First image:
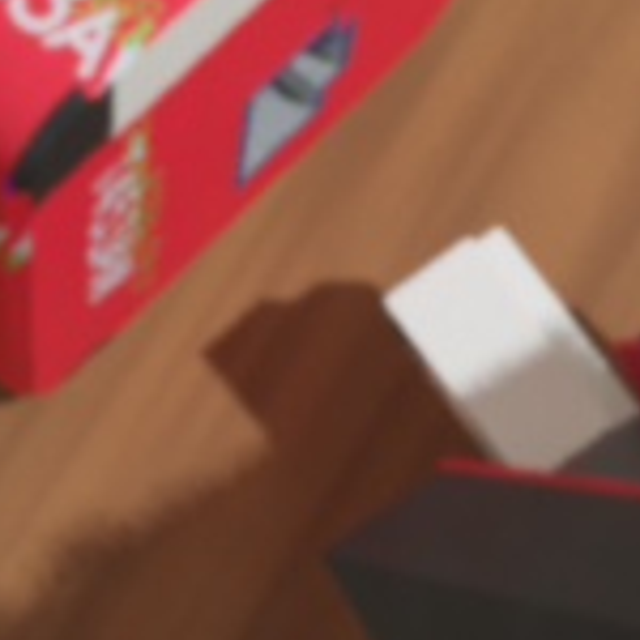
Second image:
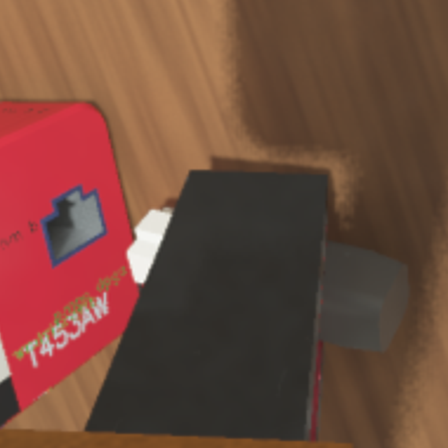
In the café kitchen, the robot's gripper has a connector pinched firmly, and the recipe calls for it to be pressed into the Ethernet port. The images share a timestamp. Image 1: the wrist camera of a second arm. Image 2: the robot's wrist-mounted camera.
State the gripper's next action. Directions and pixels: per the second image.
Tilt the connector's back end 7° toward the top of the picture and 9° nearer to the camera, pivoting on its tip. Turn it 15° clockwise, as seen from its back end. Move the connector 1.5 mm toward the top of the picture and 2.3 mm nearer to the camera. Then push it straight in.
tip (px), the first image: [429, 283]
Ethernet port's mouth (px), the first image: [284, 104]
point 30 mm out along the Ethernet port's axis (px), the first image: [636, 403]
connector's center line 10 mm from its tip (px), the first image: [523, 407]
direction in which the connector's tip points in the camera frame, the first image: [-0.57, -0.79, 0.24]
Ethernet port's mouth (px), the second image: [75, 227]
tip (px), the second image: [148, 243]
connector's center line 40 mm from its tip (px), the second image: [369, 301]
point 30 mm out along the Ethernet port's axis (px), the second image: [213, 240]
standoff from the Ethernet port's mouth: 15.0 mm
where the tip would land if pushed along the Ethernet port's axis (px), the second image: [83, 236]
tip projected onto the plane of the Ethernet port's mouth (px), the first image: [258, 136]
